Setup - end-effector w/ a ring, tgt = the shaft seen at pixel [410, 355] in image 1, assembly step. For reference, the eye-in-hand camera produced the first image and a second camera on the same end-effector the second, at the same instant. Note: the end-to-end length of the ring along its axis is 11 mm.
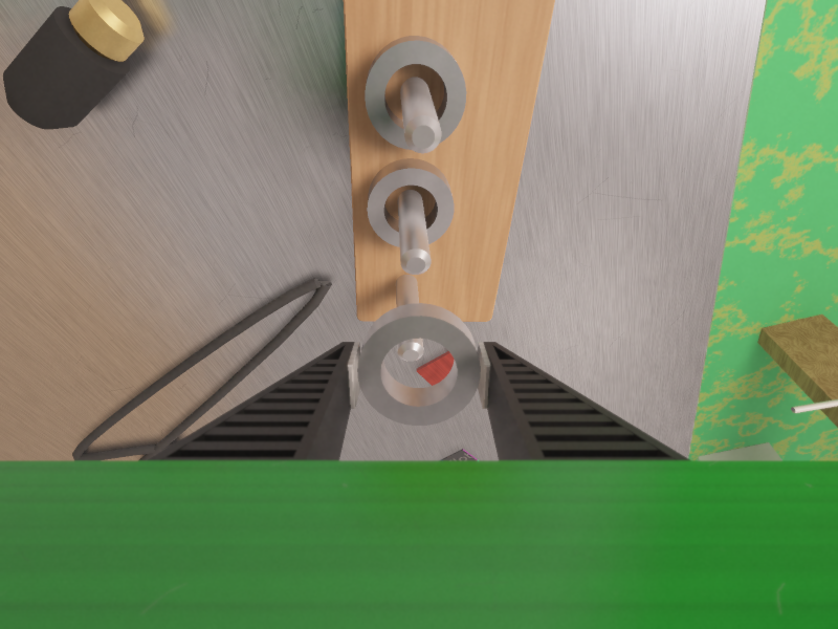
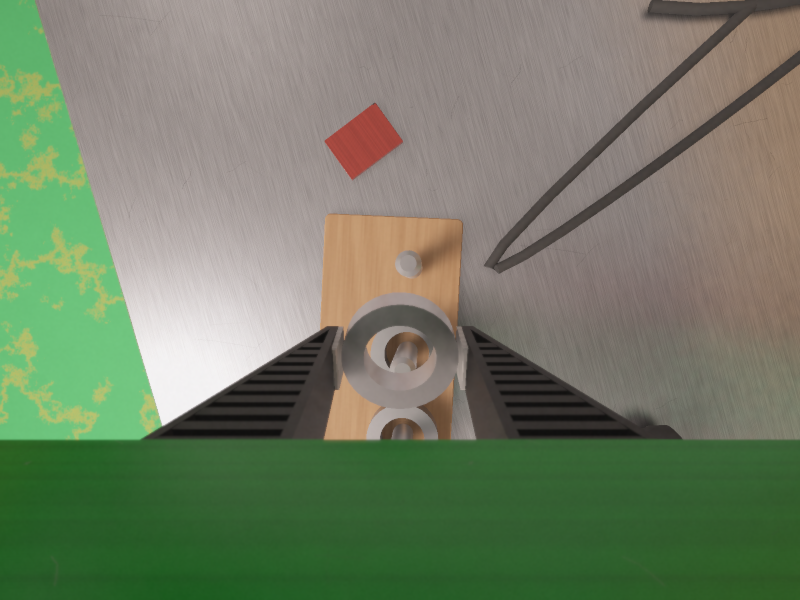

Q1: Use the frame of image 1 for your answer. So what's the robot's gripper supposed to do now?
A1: Swing the ring's back end 2° right and 19° away from the camera, pivoting on its leading end. Shift the ring 26.8 mm away from the camera. Then push it straight on.
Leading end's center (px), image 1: (418, 356)
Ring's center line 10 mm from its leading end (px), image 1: (418, 372)
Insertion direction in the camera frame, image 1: [-0.06, -0.63, 0.78]
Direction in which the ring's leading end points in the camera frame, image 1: [0.00, -0.35, 0.94]
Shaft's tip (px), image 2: (408, 263)
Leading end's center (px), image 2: (400, 343)
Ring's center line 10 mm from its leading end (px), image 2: (400, 358)
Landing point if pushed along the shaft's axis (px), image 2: (404, 333)
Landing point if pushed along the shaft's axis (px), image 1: (414, 300)
